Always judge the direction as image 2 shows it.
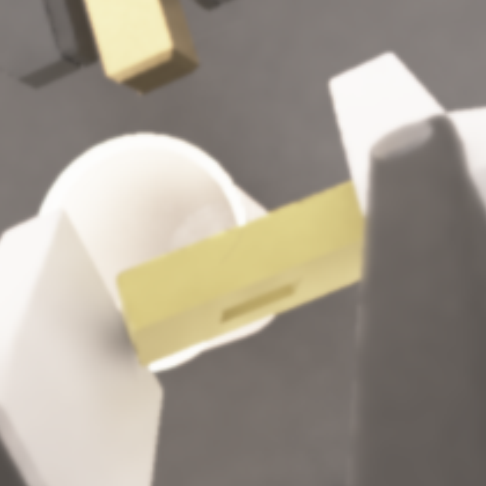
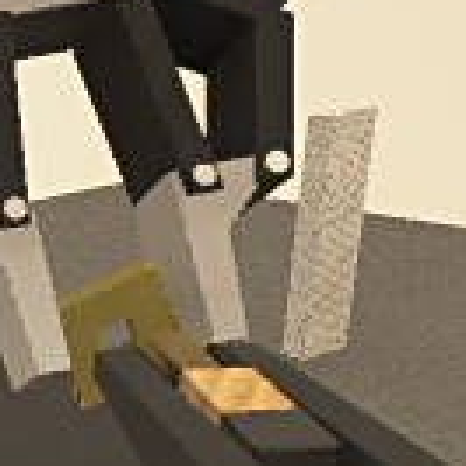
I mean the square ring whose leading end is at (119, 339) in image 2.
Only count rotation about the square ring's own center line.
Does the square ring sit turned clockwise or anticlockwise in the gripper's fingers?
Anticlockwise

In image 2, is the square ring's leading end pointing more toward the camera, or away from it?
Toward
